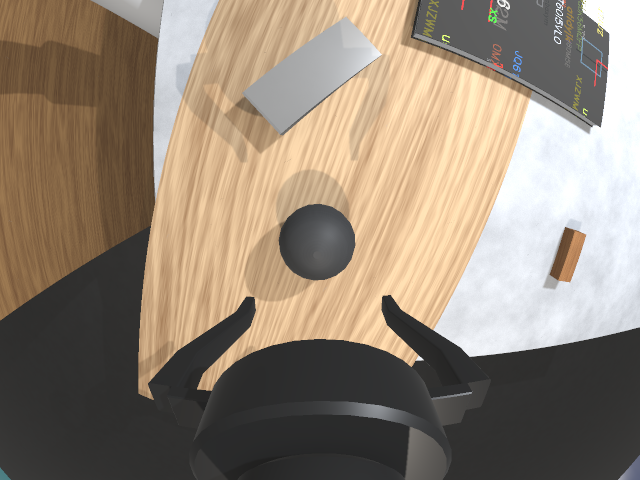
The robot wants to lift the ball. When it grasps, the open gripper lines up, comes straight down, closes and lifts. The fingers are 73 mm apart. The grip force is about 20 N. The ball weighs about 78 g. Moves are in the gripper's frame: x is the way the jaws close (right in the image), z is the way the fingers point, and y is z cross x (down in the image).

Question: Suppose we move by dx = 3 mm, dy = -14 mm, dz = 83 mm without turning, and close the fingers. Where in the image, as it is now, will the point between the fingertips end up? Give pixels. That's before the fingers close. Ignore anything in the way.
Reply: (321, 239)

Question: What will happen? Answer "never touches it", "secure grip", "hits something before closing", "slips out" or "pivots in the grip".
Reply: secure grip

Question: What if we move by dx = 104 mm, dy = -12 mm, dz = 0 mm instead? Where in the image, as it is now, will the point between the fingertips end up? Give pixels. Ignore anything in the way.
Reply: (487, 279)

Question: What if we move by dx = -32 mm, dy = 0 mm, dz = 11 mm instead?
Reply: (266, 295)
